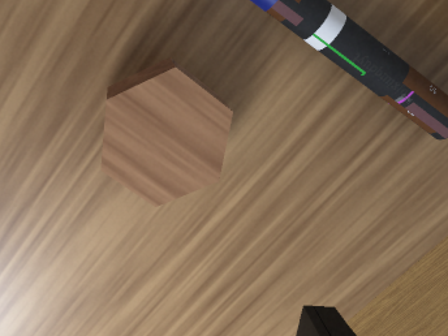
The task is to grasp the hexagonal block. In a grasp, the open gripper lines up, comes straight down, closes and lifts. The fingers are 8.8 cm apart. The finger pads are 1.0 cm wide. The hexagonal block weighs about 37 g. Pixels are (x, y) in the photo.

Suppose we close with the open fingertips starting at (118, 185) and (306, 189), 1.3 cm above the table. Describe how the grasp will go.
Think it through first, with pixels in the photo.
Way in: clear.
The fingers overlap it by 1.3 cm from their tips.
They only catch its edge, so the first finger pushes it aside.
Answer: A finger catches its edge, and pushes it aside.
